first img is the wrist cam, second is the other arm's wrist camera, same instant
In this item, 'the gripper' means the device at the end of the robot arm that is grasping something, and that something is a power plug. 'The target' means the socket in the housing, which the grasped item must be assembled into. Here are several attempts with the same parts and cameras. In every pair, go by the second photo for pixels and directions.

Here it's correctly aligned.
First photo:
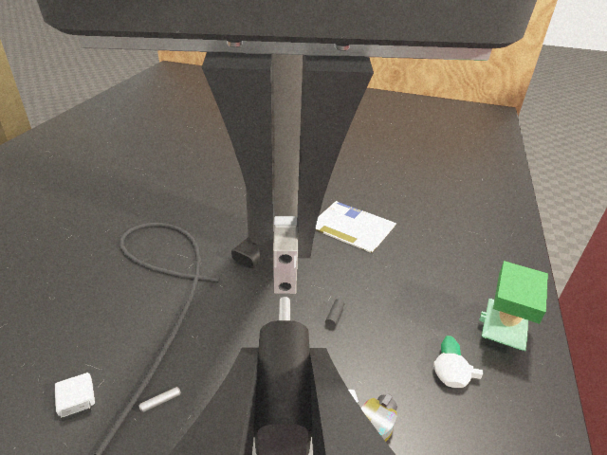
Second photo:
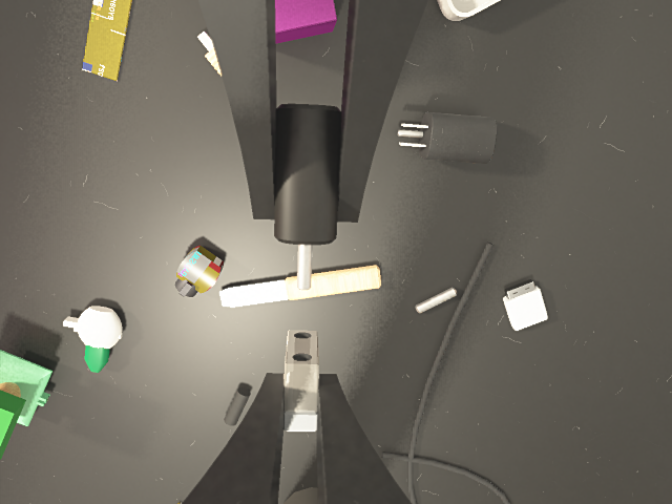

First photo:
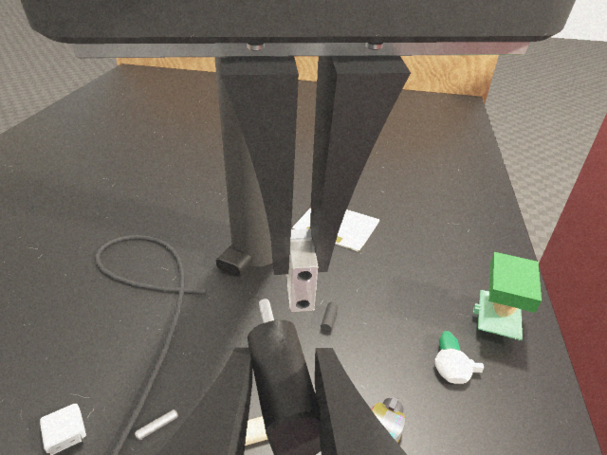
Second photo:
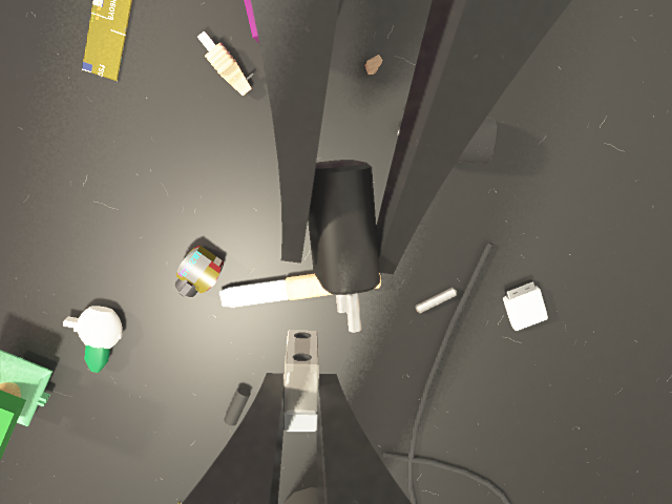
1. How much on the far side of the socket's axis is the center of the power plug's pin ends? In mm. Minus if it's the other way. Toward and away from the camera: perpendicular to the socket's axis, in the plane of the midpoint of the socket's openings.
7.1

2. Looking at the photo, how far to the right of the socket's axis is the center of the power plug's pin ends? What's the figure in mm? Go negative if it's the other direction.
15.8

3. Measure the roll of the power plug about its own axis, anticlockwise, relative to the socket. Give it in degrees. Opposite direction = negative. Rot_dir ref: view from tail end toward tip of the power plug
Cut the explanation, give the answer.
8

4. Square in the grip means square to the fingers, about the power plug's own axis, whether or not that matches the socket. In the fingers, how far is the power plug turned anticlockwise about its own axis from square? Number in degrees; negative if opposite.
8

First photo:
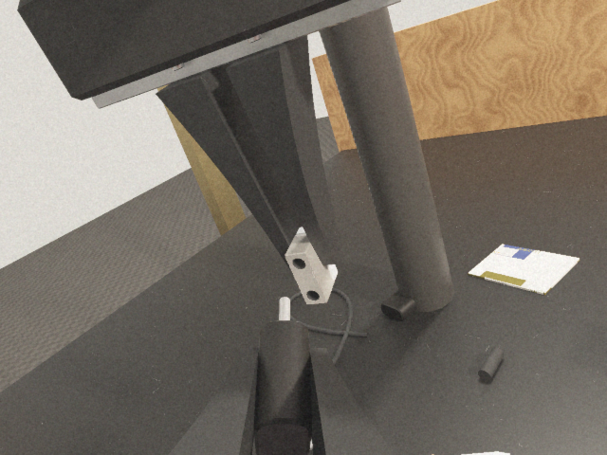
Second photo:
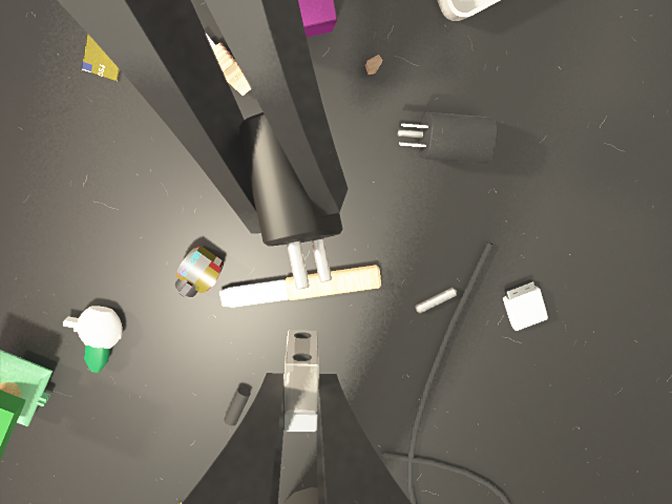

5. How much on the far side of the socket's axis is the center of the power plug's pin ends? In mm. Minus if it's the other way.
0.3

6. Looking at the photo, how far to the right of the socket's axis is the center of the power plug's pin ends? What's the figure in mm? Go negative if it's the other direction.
3.7

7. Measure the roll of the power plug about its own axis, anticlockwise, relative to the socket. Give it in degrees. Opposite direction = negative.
-24

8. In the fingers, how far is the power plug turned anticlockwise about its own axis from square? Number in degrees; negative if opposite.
0
